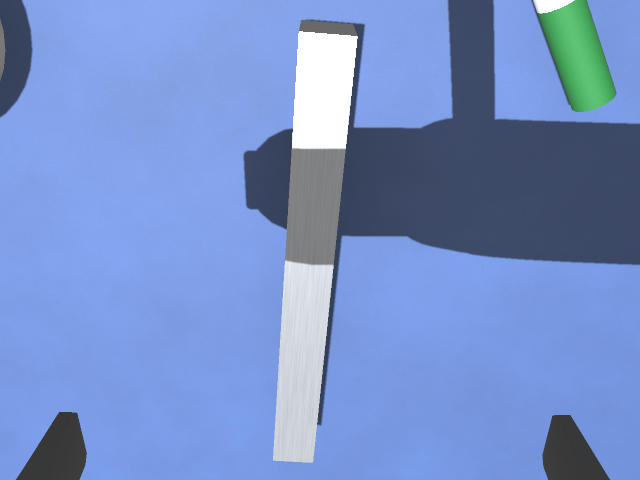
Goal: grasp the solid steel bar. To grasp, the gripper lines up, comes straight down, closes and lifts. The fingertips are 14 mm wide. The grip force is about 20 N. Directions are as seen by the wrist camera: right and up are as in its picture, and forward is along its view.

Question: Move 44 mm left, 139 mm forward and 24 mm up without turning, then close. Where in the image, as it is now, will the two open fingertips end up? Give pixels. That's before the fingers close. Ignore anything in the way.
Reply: [106, 273] and [321, 275]

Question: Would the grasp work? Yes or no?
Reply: No

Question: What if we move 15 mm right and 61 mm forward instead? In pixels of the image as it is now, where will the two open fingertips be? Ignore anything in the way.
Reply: [212, 368] and [520, 369]

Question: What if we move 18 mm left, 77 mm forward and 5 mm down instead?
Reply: [121, 373] and [403, 374]

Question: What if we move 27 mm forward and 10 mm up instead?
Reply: [126, 358] and [504, 360]

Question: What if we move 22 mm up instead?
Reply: [82, 320] and [547, 323]
